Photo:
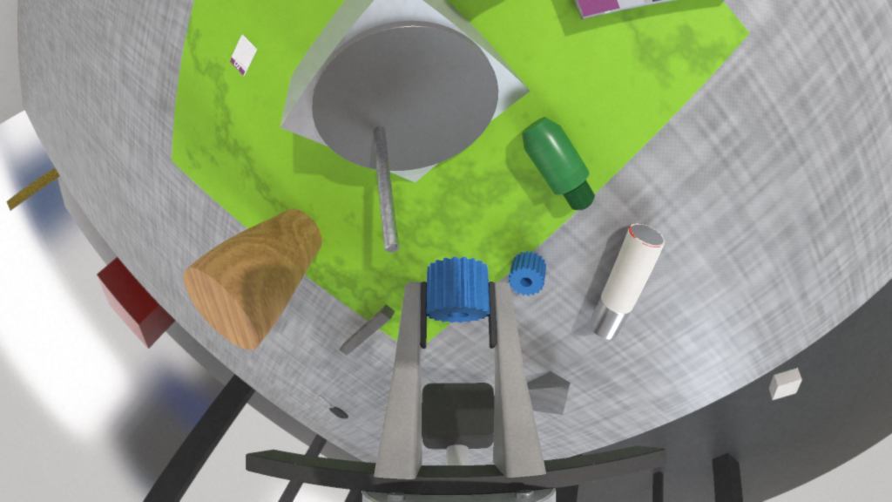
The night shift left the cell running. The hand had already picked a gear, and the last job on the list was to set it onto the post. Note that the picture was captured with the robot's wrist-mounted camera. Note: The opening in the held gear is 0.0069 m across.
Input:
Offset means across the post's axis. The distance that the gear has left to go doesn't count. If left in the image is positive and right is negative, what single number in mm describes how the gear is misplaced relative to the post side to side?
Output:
-21.2 mm

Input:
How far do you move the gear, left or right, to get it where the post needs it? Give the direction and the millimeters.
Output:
21.2 mm left

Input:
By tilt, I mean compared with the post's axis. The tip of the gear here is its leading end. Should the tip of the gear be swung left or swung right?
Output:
It should be swung left.
